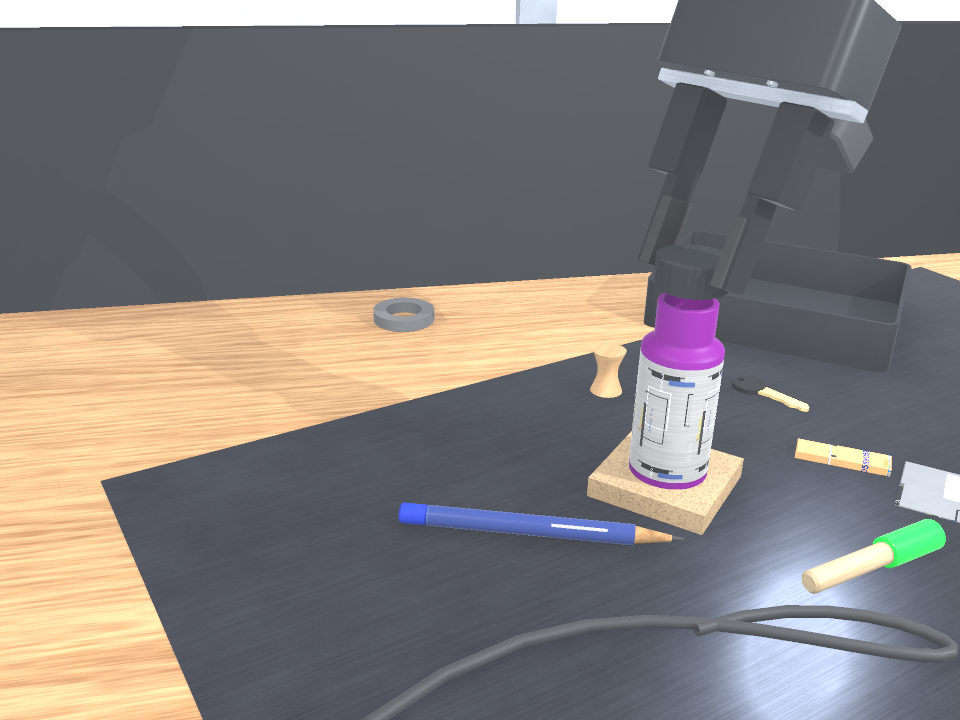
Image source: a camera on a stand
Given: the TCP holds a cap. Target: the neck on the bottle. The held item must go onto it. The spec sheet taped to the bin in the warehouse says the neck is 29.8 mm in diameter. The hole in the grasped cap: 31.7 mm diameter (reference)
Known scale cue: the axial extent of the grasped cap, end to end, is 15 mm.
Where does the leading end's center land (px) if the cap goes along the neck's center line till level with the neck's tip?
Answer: [689, 299]
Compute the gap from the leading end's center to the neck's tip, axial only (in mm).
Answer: 7.5 mm
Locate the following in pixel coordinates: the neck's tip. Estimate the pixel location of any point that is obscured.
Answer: [688, 300]
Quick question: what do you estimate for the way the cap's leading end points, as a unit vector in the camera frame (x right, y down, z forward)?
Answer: [-0.02, 0.90, 0.44]
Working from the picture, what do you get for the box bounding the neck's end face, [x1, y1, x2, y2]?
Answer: [659, 289, 718, 311]
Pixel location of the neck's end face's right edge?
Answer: [718, 303]
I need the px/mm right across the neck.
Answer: 2.1
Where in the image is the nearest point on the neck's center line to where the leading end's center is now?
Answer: [690, 286]
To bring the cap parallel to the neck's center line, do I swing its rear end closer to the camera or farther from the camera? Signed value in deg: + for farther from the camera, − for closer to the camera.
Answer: 0
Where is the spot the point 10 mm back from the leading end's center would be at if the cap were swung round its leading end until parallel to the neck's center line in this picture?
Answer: [693, 266]
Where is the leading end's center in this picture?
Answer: [691, 285]
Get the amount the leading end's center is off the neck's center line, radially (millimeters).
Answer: 0.8 mm
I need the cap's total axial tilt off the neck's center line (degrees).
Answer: 0°
